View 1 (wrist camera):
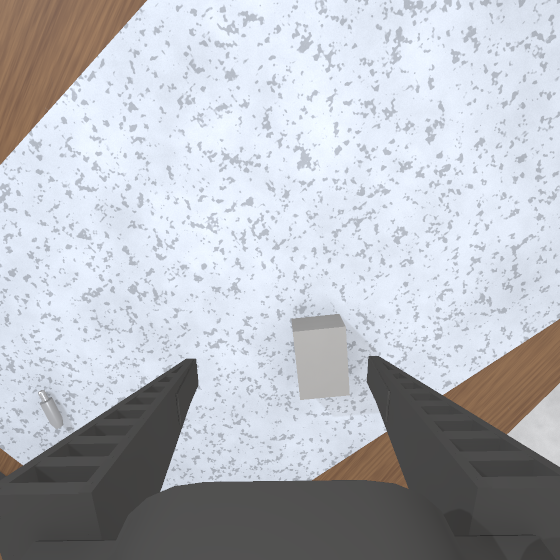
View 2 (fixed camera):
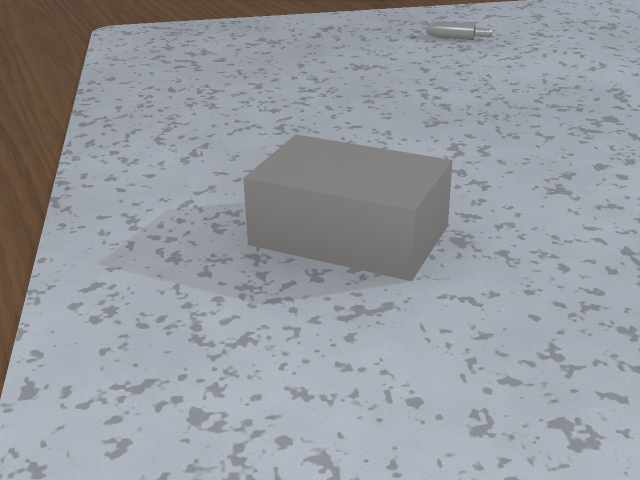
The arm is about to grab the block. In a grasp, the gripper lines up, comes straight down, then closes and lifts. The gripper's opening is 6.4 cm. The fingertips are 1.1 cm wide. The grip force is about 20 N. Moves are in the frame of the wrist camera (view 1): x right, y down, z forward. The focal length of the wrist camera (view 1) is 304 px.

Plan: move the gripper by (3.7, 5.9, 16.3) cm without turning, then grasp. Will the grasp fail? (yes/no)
no
